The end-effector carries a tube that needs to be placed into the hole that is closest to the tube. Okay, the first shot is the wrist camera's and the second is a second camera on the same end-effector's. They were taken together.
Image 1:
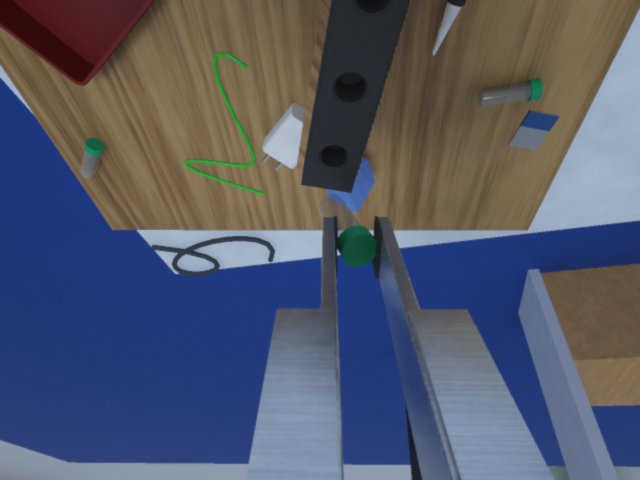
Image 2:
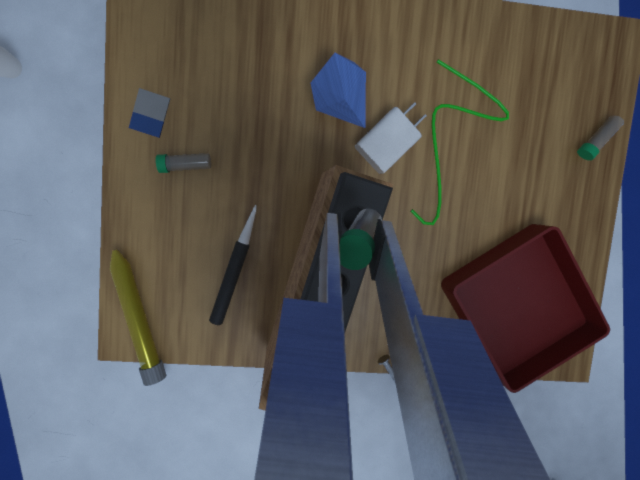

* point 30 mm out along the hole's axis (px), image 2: [367, 224]
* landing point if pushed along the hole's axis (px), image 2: [357, 216]
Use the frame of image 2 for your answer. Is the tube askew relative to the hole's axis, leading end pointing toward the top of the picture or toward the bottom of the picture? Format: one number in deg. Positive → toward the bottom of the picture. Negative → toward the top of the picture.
-14
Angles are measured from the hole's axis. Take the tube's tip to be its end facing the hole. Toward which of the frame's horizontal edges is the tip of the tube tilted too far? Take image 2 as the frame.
Toward the top edge
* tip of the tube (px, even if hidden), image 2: [369, 220]
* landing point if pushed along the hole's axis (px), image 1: [333, 161]
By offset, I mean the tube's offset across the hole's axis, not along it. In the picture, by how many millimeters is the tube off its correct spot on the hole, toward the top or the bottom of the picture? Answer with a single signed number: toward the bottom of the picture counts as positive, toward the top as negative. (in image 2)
-2.1 mm
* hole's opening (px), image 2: [356, 220]
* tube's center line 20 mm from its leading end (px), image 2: [362, 234]
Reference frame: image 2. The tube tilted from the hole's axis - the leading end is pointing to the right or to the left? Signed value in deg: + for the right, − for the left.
20
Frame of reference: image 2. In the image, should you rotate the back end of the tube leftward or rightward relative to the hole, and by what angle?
Rightward, 20°
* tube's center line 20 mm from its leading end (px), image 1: [344, 226]
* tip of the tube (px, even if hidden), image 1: [331, 205]
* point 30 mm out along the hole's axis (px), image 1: [331, 198]
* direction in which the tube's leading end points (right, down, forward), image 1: [-0.25, -0.50, 0.83]
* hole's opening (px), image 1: [333, 157]
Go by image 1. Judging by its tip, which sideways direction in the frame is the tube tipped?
Left
